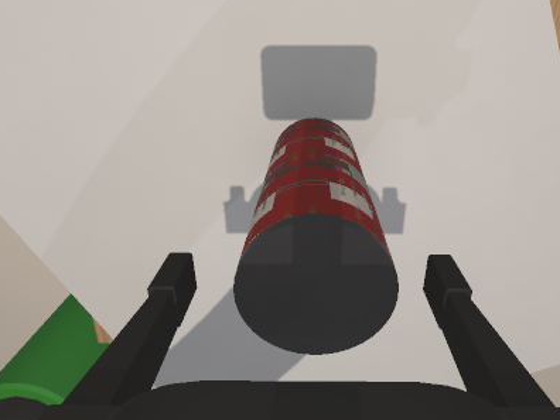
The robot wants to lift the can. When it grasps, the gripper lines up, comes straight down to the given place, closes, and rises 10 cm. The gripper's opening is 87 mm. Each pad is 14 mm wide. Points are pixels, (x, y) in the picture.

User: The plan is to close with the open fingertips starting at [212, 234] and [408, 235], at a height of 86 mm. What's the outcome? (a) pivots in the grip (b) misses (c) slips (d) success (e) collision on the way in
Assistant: d
